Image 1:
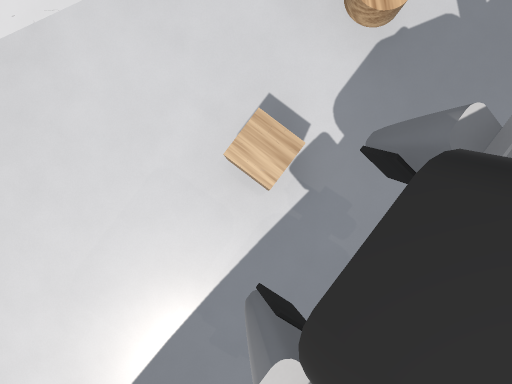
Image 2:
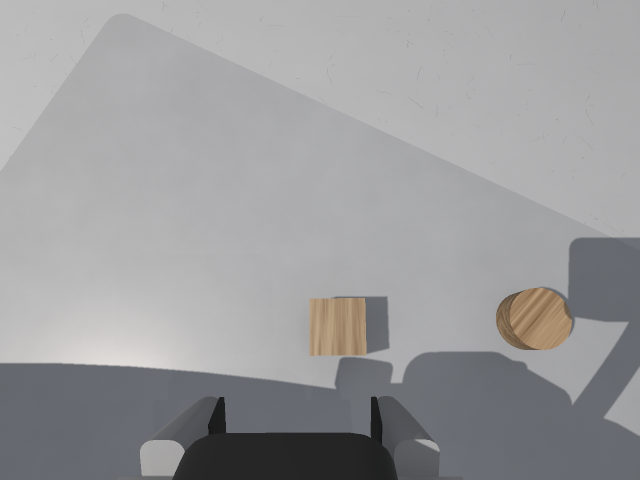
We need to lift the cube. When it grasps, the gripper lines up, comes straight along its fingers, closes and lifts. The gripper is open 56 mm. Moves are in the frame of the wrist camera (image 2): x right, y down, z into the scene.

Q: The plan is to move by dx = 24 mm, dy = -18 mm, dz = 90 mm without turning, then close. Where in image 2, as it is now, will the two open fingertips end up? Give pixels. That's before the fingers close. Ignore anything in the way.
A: [298, 325] and [395, 325]

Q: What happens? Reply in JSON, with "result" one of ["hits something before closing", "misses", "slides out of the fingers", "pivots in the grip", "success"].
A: {"result": "success"}
